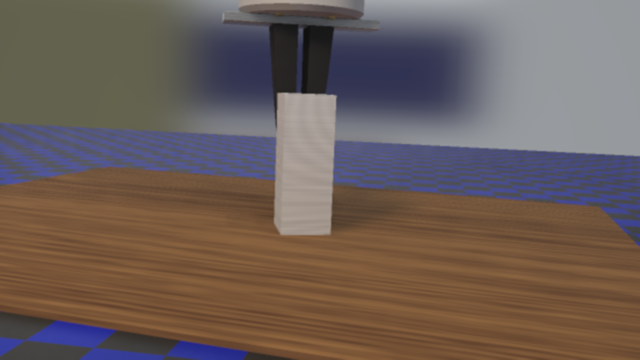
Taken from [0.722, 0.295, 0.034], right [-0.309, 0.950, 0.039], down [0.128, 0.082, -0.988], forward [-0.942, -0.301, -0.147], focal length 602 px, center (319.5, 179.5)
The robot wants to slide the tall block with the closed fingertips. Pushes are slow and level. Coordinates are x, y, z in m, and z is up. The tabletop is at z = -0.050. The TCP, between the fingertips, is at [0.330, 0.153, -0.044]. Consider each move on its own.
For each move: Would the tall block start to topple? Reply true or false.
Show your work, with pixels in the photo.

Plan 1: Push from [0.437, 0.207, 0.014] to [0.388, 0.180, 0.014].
Center of mass: [303, 162]
Path: [327, 131] to [307, 124]
The push is 0.064 m up, and the edge of the base is 0.016 m past the center of mass.
Tipping takes table friction over about 0.2, and most tables have more.
Answer: true

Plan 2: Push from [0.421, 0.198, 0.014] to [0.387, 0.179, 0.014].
Center of mass: [303, 162]
Path: [319, 129] to [306, 124]
The push is 0.064 m up, and the edge of the base is 0.016 m past the center of mass.
Tipping takes table friction over about 0.2, and most tables have more.
Answer: true
